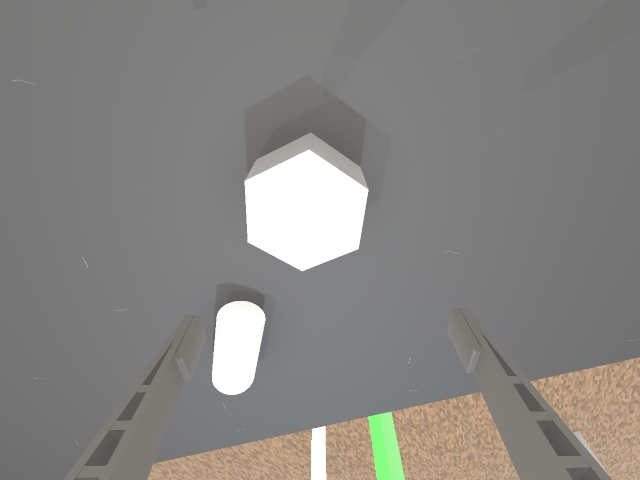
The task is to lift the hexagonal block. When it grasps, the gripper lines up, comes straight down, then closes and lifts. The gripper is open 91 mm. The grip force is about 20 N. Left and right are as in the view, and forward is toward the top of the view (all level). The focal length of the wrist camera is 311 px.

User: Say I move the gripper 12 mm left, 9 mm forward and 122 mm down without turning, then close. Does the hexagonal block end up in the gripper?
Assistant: Yes

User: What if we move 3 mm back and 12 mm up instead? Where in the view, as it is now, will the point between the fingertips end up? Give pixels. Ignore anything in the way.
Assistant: (326, 353)

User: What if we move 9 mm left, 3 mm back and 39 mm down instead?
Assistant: (306, 266)

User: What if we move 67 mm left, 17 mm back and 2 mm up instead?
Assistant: (154, 359)

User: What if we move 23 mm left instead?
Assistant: (265, 322)
